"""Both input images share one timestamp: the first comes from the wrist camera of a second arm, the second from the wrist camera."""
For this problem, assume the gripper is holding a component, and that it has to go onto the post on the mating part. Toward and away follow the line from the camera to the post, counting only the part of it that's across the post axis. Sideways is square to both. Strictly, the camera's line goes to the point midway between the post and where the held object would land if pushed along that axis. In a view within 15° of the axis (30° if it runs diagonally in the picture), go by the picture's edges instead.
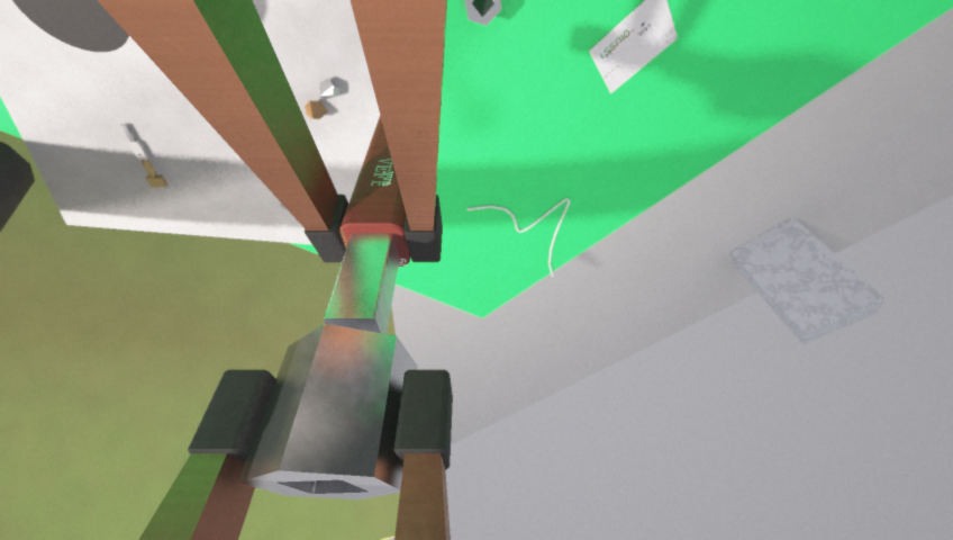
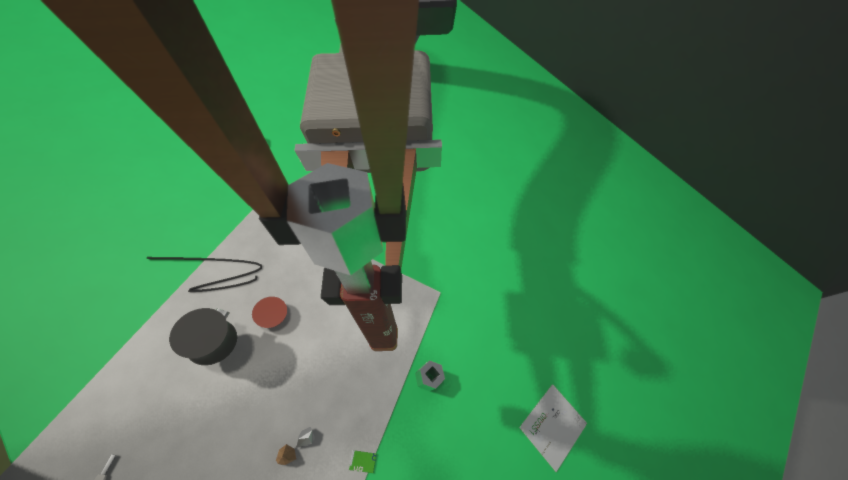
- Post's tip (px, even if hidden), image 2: (347, 250)
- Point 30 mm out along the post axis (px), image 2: (328, 204)
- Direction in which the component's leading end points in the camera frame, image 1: [0.00, -0.77, 0.64]
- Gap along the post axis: 7 mm
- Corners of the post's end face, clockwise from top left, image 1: (322, 318), (375, 318), (385, 343), (338, 343)
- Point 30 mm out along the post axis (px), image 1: (323, 462)
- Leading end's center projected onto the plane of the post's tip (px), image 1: (361, 331)
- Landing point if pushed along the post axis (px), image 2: (351, 250)

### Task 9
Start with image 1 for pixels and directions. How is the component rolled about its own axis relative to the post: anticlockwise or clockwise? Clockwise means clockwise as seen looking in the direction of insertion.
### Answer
Anticlockwise

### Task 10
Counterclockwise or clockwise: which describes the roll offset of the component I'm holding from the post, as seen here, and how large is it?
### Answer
Counterclockwise, 10.3°.
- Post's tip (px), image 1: (355, 331)
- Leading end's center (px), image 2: (347, 241)

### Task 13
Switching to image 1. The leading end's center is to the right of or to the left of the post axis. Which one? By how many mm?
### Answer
1 mm right

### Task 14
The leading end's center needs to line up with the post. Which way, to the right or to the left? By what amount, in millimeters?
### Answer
1 mm left
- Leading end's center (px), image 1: (356, 355)
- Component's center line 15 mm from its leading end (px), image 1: (341, 418)
